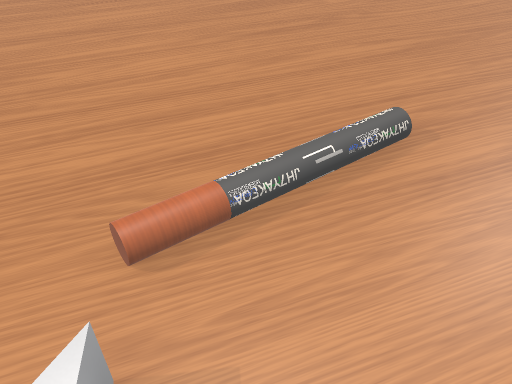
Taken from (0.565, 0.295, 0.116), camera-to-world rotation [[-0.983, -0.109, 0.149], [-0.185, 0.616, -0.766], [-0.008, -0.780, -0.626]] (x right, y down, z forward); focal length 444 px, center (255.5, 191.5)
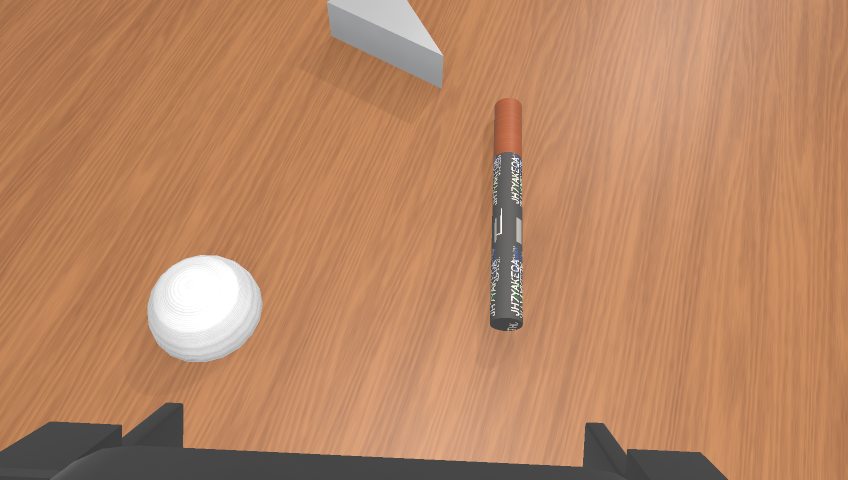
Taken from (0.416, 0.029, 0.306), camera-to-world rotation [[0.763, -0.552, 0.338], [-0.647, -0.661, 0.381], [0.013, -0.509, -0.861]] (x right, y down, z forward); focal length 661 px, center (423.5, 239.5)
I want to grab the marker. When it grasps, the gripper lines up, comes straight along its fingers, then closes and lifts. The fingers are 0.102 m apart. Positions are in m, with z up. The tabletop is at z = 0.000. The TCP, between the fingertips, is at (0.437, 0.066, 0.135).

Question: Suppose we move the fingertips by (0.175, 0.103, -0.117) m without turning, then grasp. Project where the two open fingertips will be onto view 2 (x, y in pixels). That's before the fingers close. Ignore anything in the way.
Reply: (431, 139) and (615, 147)

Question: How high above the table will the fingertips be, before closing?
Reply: 0.018 m

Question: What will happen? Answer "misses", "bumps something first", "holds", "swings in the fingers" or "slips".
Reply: slips
